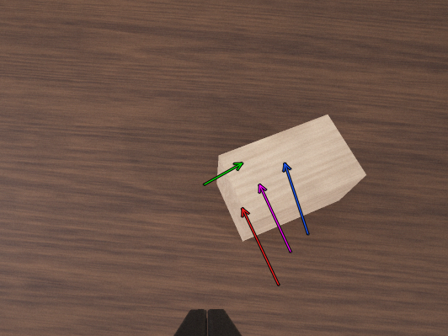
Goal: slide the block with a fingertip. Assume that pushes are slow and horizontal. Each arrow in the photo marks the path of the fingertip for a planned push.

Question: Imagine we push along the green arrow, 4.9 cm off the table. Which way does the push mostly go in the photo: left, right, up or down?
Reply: right

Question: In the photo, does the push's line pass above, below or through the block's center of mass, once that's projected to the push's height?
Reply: Above it

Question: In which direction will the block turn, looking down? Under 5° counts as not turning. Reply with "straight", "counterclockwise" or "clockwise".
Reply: clockwise
